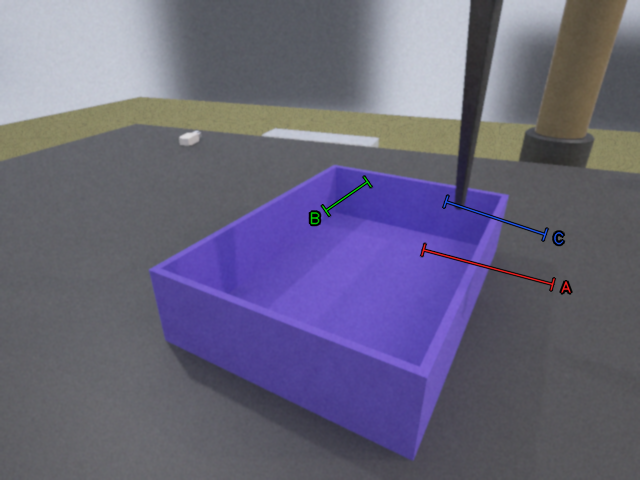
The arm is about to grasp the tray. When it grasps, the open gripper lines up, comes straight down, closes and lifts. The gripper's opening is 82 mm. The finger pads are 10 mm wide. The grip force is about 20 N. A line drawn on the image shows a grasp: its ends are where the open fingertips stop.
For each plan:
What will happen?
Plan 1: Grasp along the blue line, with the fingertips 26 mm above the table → It slips out as the fingers close.
